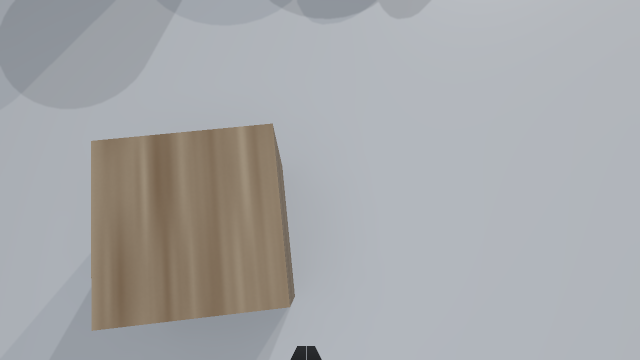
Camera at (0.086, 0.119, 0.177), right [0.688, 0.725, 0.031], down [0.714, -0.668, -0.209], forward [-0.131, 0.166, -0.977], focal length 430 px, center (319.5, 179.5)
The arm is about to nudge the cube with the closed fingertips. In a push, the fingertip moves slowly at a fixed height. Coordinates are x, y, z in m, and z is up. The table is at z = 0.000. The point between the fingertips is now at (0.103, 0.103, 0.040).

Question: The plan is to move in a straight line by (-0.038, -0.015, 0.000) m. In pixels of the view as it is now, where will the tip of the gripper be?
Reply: (184, 293)

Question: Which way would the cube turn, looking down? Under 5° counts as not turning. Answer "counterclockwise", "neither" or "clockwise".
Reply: clockwise
